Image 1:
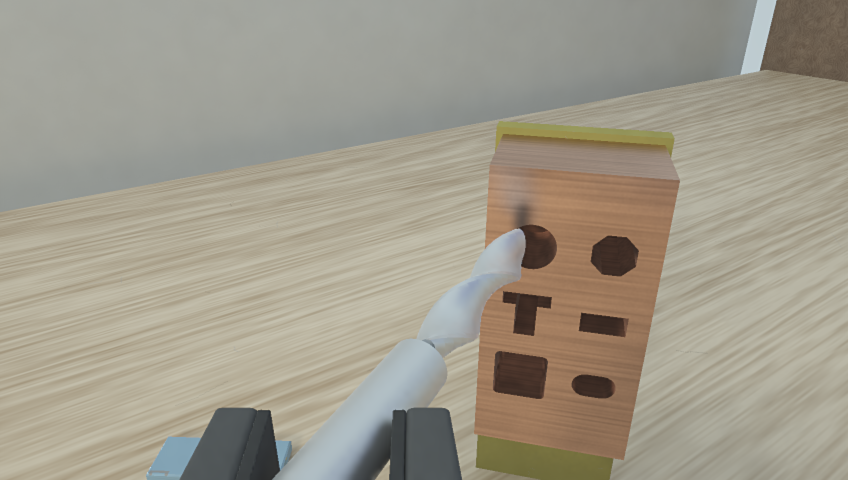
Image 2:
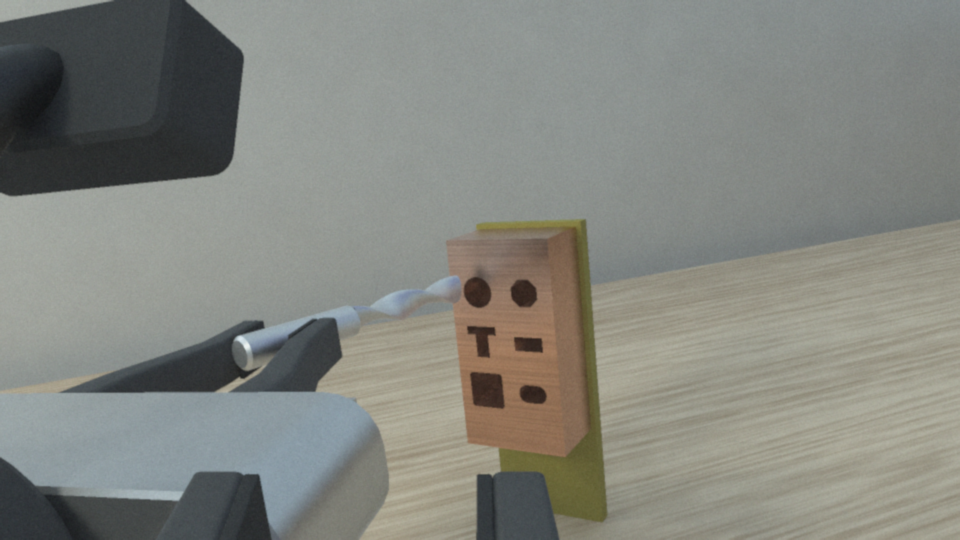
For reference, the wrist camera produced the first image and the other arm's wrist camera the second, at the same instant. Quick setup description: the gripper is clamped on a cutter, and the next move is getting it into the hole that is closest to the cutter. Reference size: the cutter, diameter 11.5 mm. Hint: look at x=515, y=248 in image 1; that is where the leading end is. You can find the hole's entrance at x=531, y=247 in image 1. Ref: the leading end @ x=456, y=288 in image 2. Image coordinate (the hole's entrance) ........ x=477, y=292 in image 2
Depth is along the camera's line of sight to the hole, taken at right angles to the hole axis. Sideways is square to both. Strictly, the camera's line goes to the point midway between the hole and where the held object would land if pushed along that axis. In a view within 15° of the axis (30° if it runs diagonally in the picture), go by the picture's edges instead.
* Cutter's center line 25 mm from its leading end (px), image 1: x=481, y=290
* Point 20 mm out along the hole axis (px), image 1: x=525, y=281
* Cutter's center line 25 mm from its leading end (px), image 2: x=413, y=301
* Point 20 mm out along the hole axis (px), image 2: x=453, y=304
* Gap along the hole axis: 9.9 mm
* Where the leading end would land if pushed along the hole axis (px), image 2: x=468, y=283
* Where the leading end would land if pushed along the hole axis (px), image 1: x=519, y=232
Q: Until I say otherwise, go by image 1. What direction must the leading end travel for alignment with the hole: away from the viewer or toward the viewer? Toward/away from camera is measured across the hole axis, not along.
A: Away
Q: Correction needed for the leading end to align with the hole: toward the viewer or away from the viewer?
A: Away
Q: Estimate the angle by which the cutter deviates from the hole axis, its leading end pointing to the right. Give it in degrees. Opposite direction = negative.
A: 13
